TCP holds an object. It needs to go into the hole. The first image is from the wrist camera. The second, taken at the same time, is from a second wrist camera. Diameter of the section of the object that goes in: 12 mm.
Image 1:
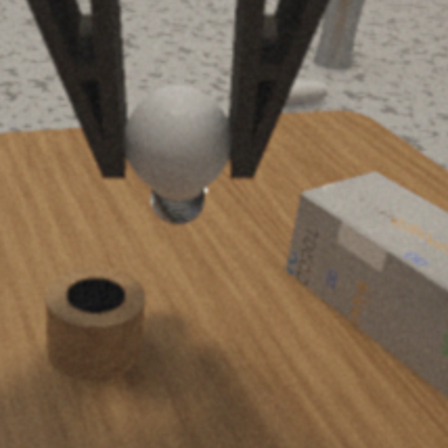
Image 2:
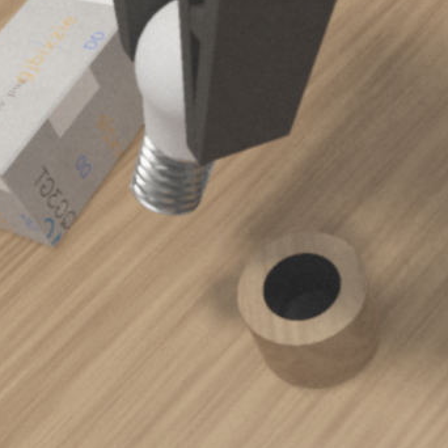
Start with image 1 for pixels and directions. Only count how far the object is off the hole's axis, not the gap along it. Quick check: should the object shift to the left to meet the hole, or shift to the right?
It should shift to the left.
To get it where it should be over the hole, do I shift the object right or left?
left
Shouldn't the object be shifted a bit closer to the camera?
Yes
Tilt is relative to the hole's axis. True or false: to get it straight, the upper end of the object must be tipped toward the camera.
False
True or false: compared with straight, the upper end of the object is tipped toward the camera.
True
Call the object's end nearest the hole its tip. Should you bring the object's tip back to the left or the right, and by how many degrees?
The left, 4.5°
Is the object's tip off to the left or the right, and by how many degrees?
The right, 4.5°
